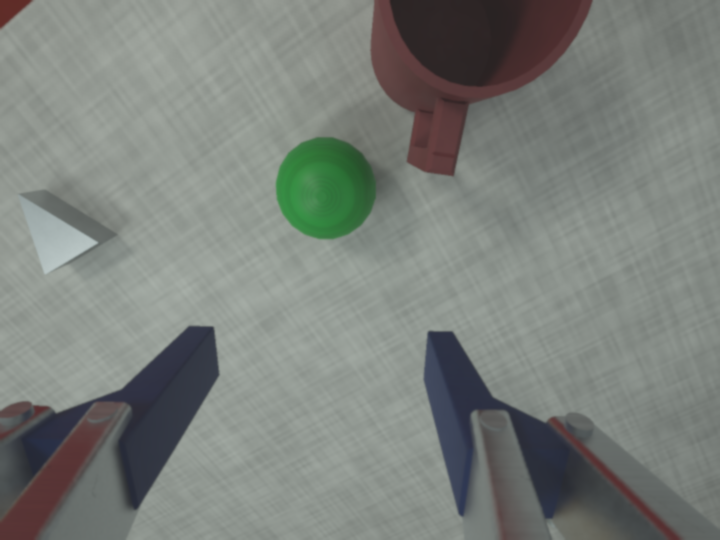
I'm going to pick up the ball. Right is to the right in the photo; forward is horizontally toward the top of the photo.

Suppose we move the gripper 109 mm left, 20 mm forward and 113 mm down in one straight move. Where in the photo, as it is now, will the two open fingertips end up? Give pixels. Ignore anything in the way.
[85, 208] and [192, 211]

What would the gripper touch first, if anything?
Nothing

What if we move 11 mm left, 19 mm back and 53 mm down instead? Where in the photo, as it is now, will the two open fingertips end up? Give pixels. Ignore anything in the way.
[240, 325] and [376, 328]

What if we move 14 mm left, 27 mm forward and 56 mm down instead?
[223, 216] and [370, 219]

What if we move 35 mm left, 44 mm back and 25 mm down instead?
[162, 418] and [316, 421]

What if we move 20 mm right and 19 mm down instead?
[298, 320] and [476, 324]
